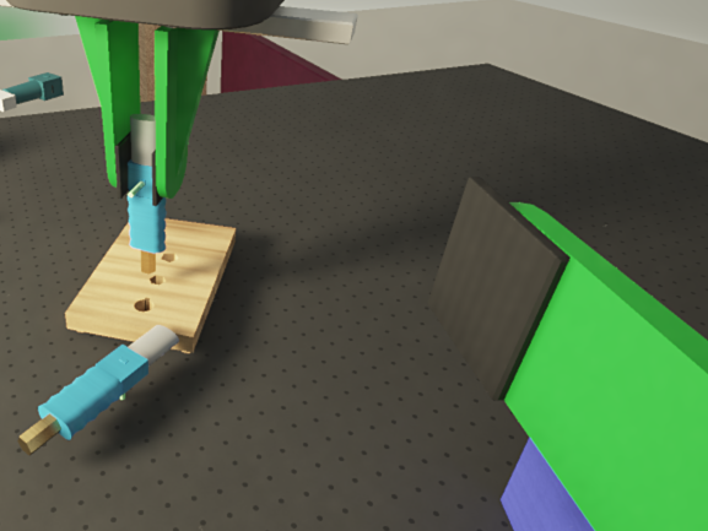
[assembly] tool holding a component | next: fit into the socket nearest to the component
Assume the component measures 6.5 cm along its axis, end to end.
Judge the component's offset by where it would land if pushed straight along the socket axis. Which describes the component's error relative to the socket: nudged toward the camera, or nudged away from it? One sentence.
It's nudged toward the camera.

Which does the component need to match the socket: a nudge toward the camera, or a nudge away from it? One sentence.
It needs a nudge away from the camera.

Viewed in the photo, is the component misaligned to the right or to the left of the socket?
Left

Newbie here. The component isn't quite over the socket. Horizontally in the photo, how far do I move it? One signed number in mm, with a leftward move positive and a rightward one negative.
-3.6 mm
